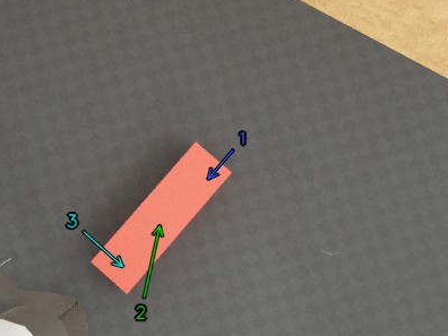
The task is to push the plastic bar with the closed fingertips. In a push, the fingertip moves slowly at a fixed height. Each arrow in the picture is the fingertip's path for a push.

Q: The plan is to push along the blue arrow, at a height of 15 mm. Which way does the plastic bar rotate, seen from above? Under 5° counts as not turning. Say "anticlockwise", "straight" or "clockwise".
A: straight
